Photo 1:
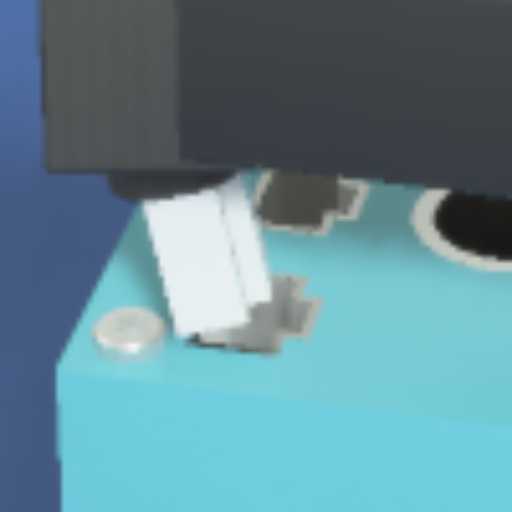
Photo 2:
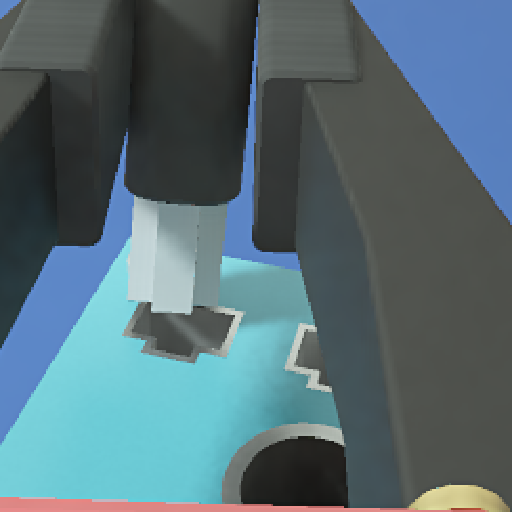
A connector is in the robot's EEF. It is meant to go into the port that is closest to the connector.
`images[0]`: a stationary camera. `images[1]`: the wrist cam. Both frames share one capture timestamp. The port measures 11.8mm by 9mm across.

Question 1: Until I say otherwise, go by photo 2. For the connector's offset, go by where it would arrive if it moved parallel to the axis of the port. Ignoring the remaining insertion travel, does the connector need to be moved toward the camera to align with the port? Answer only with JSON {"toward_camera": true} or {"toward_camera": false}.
{"toward_camera": true}
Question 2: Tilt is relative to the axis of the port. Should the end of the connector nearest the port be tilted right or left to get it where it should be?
right
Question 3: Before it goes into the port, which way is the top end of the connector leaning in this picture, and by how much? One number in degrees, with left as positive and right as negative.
-4.0°
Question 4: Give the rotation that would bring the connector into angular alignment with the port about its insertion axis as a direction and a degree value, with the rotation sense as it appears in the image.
clockwise 14.0 deg
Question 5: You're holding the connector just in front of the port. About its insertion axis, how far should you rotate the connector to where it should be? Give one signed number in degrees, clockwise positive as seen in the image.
+14.0°
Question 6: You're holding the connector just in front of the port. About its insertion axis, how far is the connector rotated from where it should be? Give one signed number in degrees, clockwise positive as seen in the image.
-14.0°
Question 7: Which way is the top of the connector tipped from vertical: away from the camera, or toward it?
away
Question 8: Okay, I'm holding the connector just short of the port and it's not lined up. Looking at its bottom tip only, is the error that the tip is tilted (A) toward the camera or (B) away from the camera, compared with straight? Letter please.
A
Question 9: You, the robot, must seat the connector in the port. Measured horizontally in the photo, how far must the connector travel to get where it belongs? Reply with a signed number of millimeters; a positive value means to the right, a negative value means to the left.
+1.3 mm
